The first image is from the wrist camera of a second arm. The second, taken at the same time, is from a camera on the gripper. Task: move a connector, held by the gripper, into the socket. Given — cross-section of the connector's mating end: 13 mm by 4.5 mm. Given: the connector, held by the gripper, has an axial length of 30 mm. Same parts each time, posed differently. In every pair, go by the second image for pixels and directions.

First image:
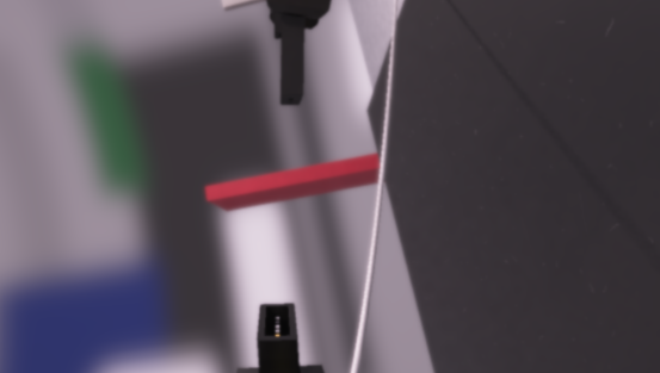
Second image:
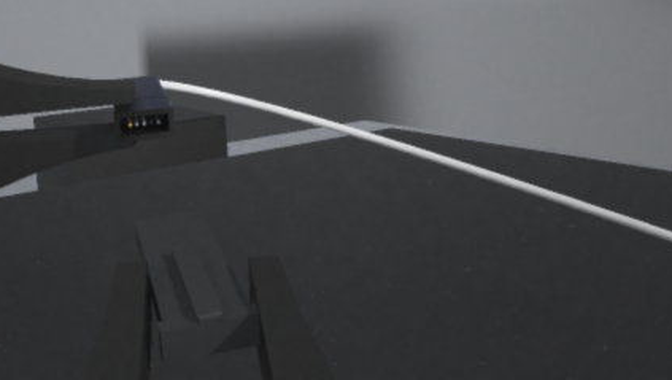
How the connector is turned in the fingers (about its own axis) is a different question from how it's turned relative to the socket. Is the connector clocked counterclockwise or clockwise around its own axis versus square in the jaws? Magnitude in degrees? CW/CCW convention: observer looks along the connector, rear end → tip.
counterclockwise, 0.1°

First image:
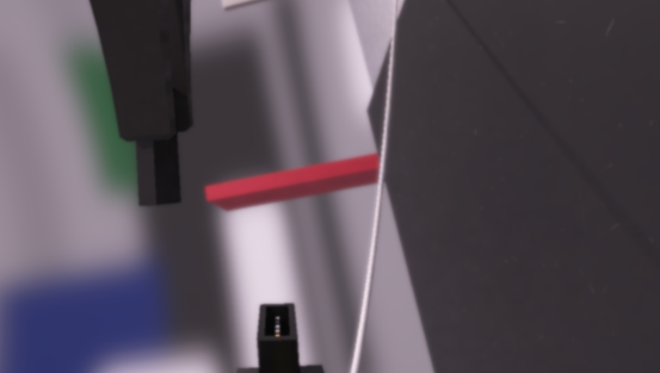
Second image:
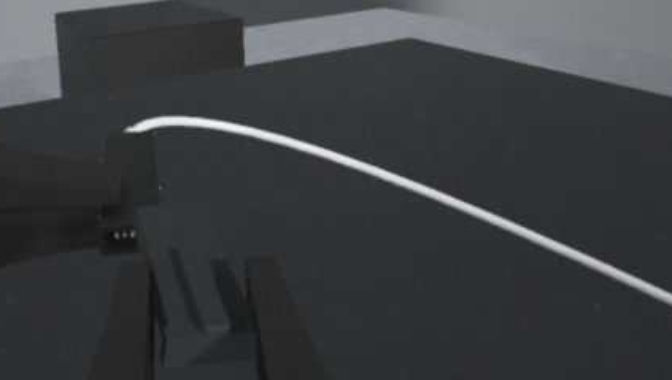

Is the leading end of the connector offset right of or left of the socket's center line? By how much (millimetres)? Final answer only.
right, 8.0 mm

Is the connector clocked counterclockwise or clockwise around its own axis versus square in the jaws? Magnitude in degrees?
clockwise, 11.3°

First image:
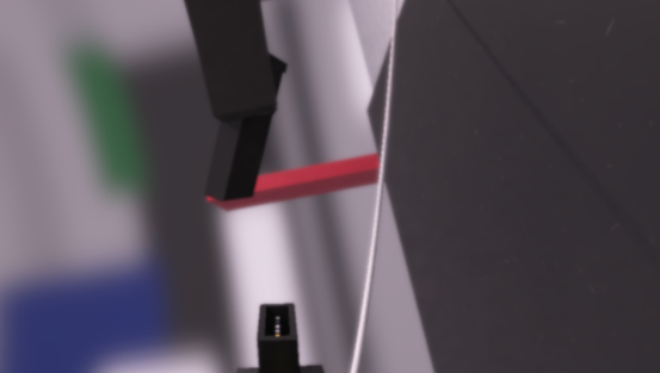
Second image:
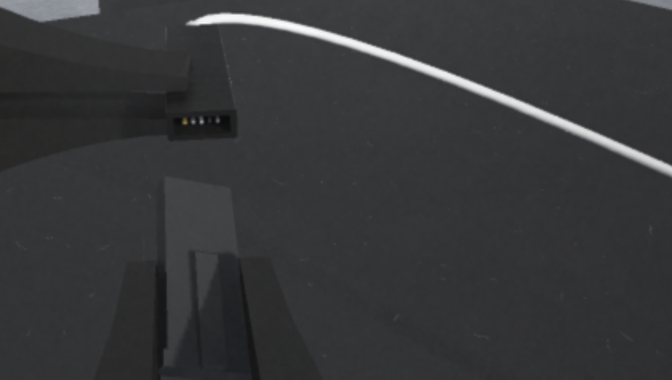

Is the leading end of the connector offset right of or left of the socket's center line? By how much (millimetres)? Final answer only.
left, 2.9 mm

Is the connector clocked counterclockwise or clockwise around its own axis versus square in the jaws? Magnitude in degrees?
clockwise, 23.4°

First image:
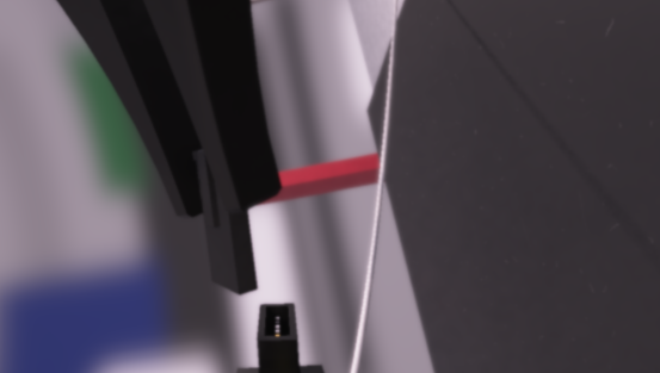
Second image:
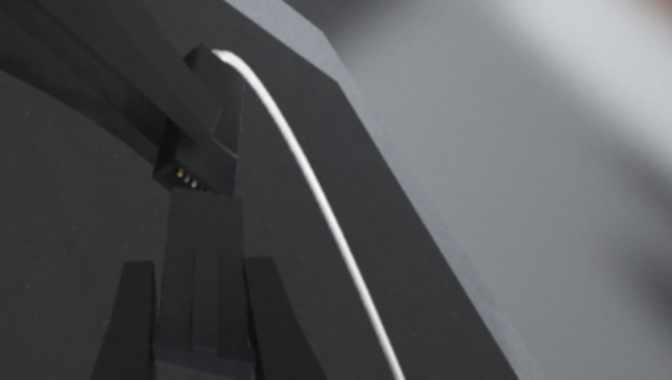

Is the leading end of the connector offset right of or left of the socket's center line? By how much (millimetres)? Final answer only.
right, 2.8 mm

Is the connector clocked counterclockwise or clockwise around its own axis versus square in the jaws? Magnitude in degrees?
clockwise, 10.1°

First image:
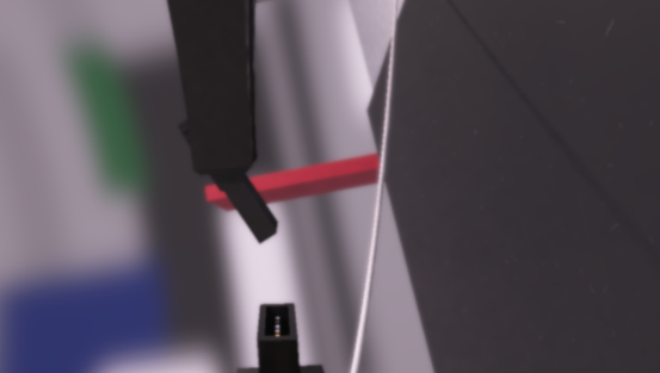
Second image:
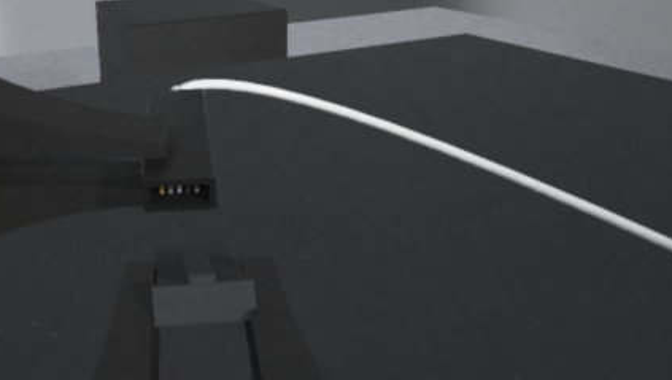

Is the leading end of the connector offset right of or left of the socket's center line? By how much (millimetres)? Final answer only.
right, 1.5 mm

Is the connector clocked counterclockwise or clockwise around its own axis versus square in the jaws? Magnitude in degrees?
counterclockwise, 1.1°

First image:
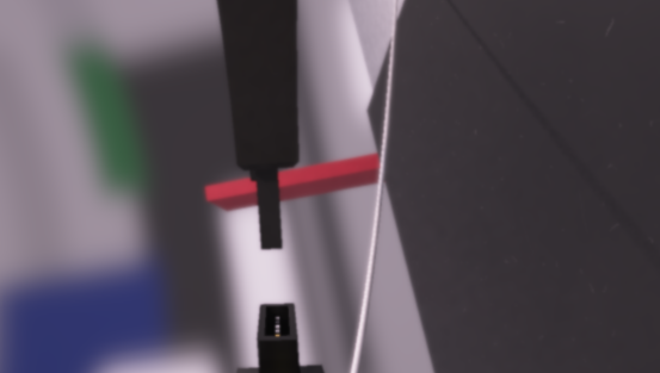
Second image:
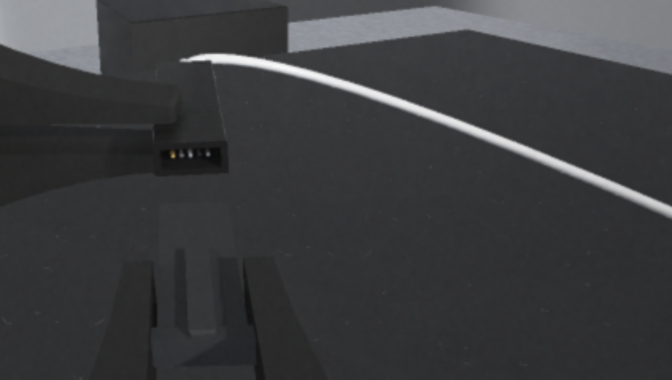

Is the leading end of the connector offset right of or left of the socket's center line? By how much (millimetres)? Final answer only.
0.0 mm

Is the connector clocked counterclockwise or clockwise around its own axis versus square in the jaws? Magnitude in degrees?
0.0°
